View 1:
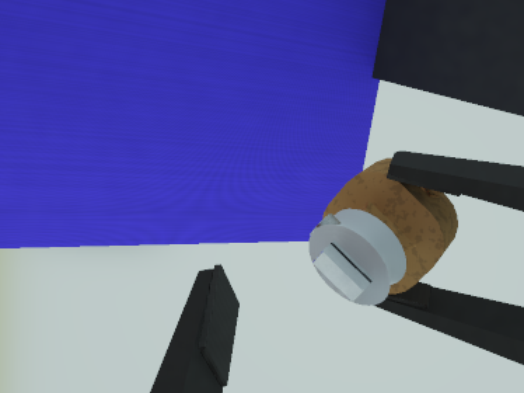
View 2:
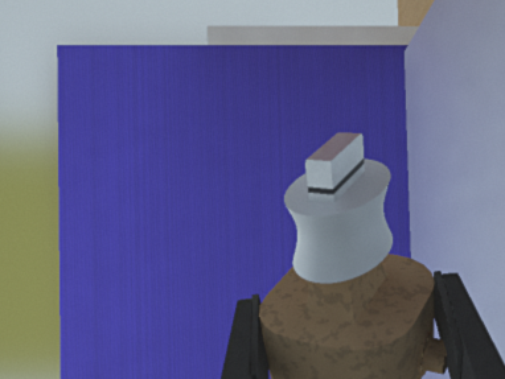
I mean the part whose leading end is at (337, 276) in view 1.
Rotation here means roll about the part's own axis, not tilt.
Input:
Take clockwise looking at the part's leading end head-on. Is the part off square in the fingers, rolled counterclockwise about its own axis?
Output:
no

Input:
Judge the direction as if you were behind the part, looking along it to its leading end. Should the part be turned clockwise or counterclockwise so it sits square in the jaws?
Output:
clockwise

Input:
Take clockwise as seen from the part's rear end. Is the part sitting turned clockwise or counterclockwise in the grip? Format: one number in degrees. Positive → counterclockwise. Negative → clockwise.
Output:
27
